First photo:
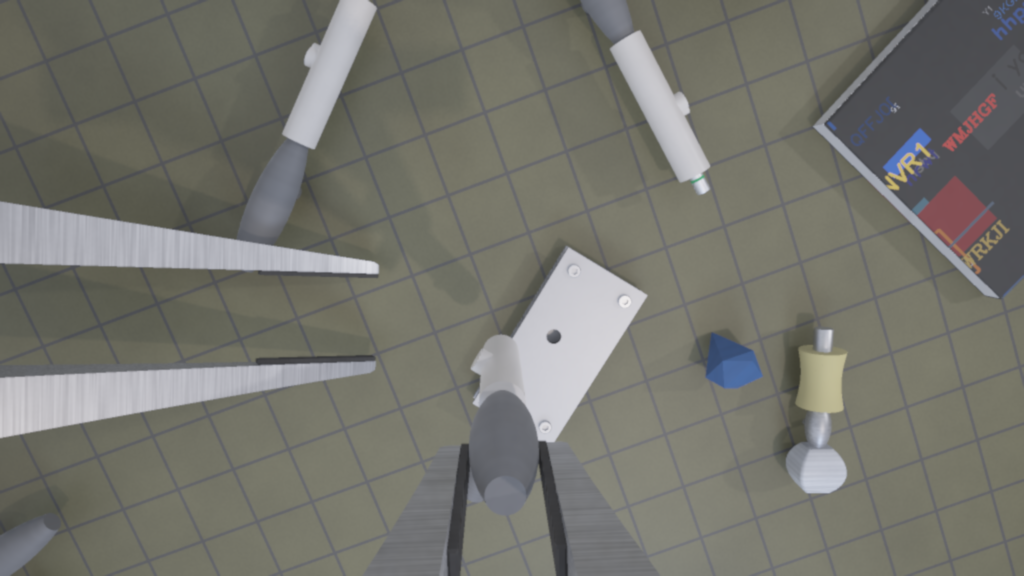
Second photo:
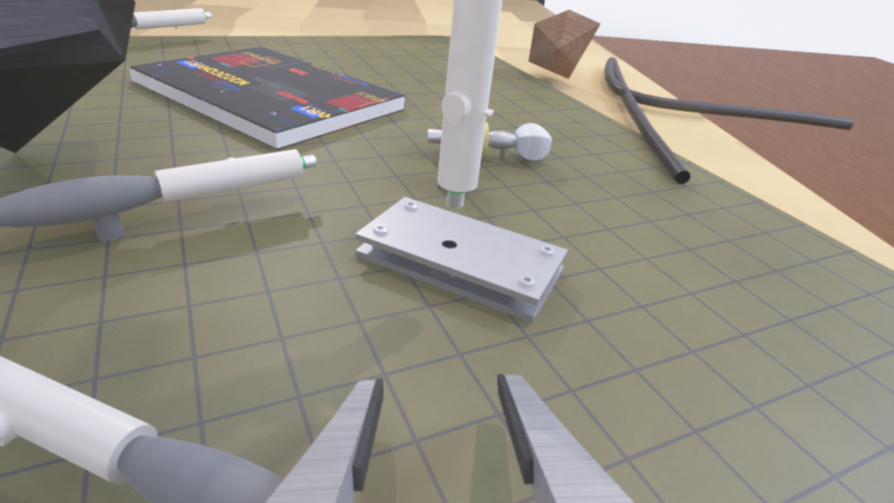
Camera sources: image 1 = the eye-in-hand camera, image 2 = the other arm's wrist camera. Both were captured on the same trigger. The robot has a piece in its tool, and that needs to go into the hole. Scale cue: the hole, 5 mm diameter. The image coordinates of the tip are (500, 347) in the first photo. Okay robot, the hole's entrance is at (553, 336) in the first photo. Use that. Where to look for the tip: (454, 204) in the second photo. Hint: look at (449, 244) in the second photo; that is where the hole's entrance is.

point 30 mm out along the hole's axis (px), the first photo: (562, 359)
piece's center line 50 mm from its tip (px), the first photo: (502, 400)
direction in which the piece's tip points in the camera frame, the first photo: [-0.02, -0.15, 0.99]
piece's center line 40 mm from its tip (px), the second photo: (472, 45)
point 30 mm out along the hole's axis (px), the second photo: (459, 155)
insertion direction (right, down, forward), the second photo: [-0.09, 0.83, 0.55]
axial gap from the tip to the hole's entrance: 23.8 mm
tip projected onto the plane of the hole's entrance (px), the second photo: (446, 277)
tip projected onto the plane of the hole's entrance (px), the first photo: (500, 330)

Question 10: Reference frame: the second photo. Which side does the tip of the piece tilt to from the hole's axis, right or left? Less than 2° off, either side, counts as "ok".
ok

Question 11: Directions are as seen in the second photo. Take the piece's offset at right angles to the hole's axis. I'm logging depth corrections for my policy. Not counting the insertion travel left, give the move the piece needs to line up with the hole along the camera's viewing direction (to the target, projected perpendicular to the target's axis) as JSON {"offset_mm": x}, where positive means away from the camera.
{"offset_mm": 17.8}

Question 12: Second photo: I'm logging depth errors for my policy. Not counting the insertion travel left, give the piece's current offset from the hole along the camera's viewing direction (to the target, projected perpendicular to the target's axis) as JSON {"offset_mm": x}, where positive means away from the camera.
{"offset_mm": -17.8}

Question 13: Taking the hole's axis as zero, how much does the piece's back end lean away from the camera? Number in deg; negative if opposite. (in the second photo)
0.0
